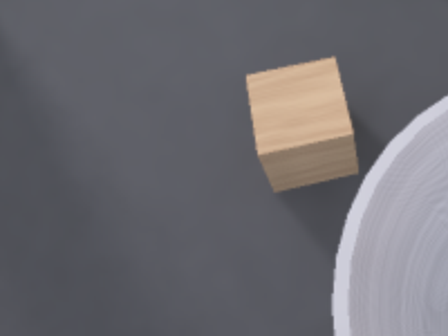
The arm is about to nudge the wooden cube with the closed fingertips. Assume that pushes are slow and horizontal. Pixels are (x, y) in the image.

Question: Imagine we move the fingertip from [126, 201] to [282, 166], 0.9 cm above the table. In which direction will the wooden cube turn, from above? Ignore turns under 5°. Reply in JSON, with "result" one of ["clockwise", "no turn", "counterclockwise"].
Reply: {"result": "counterclockwise"}
